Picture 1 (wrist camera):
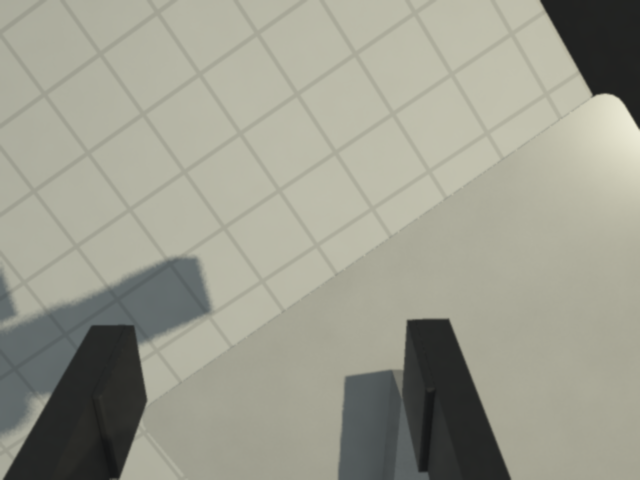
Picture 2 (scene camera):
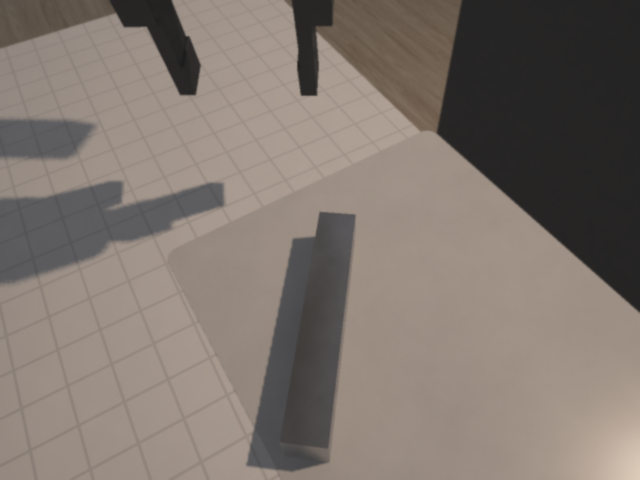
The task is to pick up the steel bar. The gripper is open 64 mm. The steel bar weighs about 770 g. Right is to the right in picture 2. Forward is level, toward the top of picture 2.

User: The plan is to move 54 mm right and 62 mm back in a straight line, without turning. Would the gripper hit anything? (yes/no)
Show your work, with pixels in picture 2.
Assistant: Path of the gripper's tip: (249, 80) to (340, 147)
Height above the table: 97 mm to 97 mm
Nothing is in the way.
Answer: no
